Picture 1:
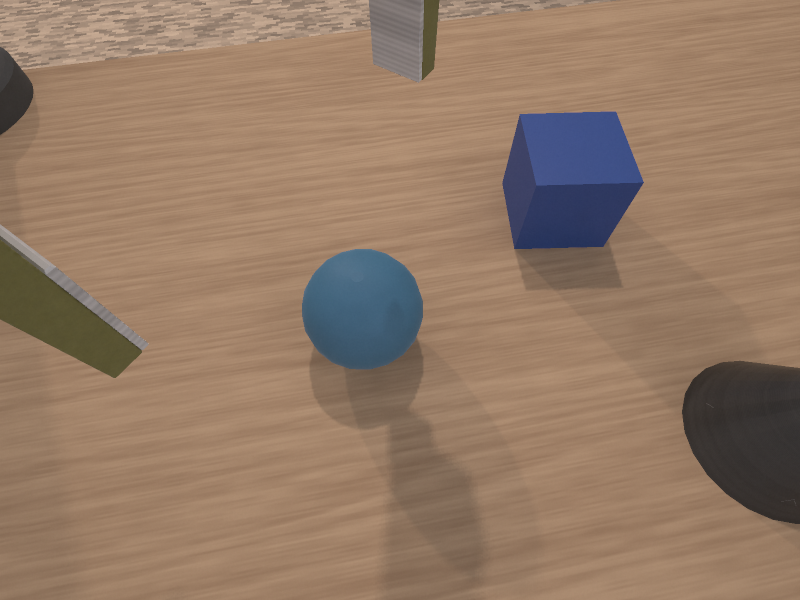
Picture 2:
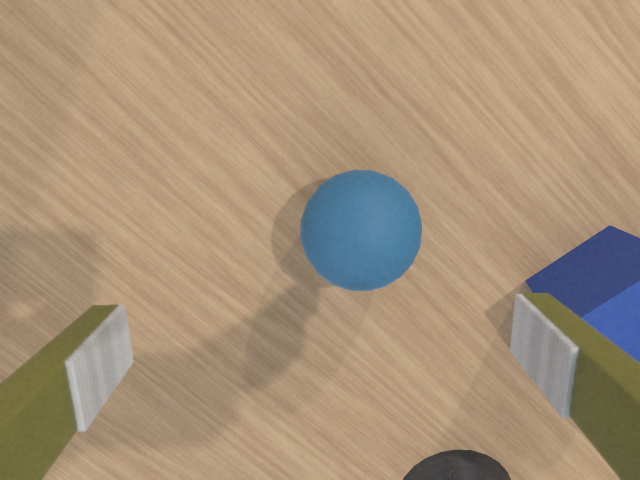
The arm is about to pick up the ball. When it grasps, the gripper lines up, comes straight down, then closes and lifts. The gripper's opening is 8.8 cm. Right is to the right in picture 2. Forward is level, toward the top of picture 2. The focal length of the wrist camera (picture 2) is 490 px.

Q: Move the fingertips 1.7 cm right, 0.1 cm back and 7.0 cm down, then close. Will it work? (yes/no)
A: no

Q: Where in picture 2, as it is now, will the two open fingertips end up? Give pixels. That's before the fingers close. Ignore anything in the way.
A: [245, 248] and [484, 241]

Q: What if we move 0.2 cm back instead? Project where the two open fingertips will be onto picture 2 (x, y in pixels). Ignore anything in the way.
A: [130, 340] and [511, 330]
